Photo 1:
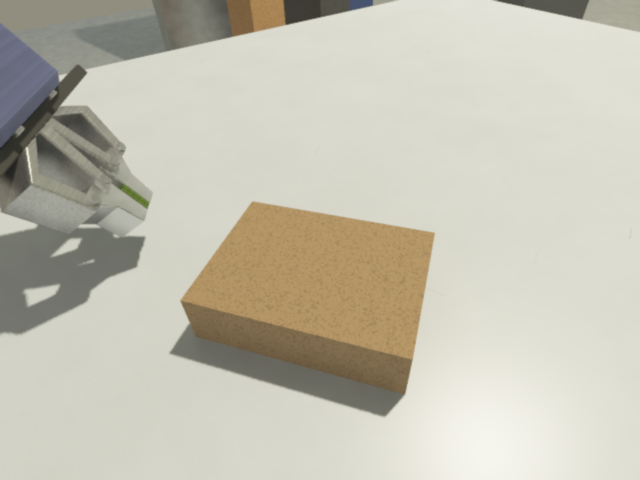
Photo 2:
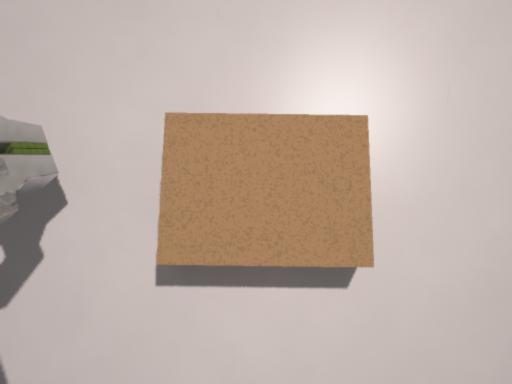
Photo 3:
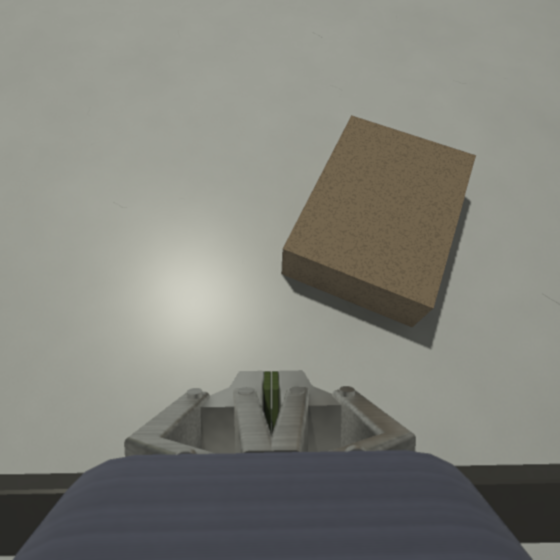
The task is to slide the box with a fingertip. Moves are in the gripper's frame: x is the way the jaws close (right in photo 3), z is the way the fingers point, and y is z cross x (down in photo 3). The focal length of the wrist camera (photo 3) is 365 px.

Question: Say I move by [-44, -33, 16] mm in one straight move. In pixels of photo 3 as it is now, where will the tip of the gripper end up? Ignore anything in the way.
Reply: [158, 297]

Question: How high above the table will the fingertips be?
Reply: 24 mm

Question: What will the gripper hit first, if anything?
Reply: Nothing

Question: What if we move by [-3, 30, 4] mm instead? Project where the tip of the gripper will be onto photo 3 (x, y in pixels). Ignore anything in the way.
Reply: [265, 461]

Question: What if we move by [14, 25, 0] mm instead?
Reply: [308, 456]
